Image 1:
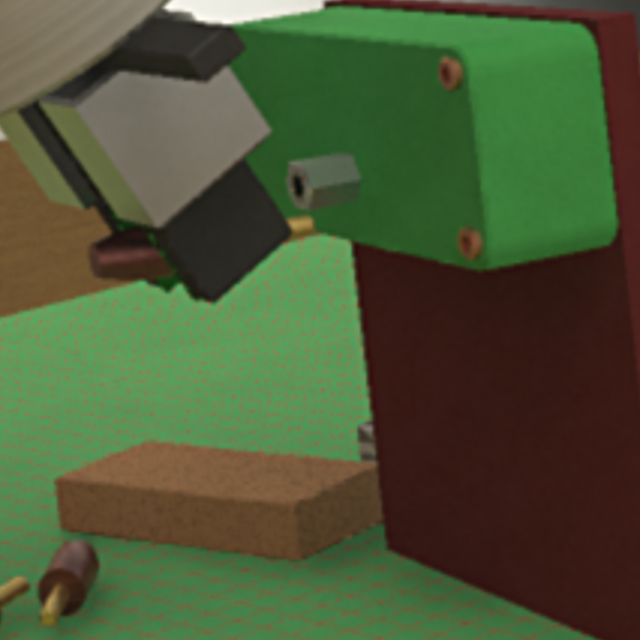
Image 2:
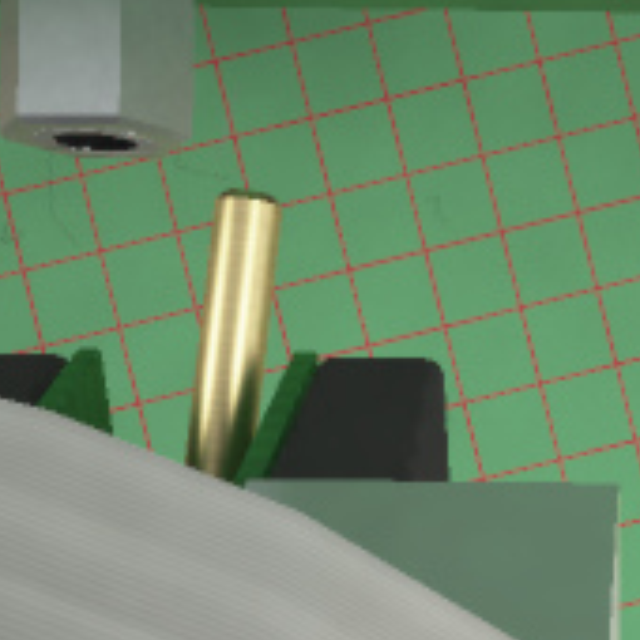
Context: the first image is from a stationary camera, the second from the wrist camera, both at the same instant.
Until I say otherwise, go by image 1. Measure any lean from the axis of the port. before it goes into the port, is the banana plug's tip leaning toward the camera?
yes
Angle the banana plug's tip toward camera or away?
away
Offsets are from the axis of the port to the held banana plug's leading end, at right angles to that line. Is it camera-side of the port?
Yes.
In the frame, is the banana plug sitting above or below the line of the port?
Below
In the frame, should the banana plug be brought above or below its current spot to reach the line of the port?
Above
